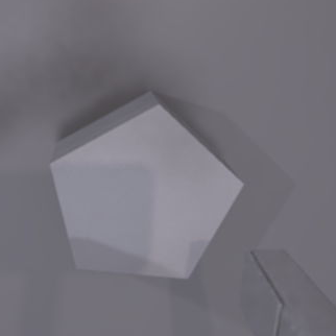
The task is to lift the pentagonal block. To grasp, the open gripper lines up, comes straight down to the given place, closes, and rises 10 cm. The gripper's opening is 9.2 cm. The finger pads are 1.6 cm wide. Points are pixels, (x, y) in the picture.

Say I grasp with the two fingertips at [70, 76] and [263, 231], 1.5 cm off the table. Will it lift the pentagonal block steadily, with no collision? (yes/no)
yes
